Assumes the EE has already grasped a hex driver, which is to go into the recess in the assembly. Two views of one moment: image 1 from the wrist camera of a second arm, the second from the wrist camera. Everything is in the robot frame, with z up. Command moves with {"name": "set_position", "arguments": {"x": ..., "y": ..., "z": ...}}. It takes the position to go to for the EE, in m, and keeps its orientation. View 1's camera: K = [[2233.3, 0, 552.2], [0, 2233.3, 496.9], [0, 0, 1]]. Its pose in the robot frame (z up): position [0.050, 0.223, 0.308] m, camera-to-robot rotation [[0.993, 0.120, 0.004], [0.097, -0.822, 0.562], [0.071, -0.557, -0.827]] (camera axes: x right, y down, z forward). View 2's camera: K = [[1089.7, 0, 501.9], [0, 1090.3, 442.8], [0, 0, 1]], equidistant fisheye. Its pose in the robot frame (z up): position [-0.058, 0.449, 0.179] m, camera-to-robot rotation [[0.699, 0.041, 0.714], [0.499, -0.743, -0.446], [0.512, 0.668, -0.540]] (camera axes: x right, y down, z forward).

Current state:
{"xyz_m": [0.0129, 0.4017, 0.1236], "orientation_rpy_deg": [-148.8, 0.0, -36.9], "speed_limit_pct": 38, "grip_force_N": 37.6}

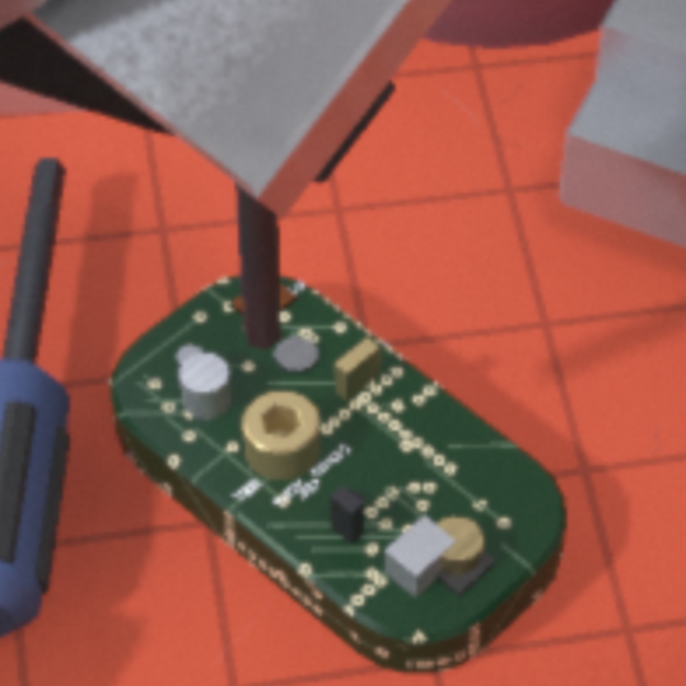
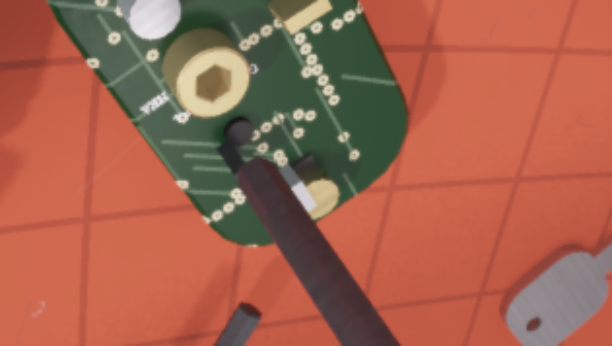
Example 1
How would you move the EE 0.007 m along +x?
{"name": "set_position", "arguments": {"x": 0.0199, "y": 0.4017, "z": 0.1236}}
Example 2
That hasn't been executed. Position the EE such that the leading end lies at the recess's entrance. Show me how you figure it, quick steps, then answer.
Now at [0.0129, 0.4017, 0.1236]
Move by [0.0015, 0.0020, -0.0214]
x: 0.0129 + 0.0015 = 0.0144
y: 0.4017 + 0.0020 = 0.4037
z: 0.1236 - 0.0214 = 0.1022
So: {"name": "set_position", "arguments": {"x": 0.0144, "y": 0.4037, "z": 0.1022}}
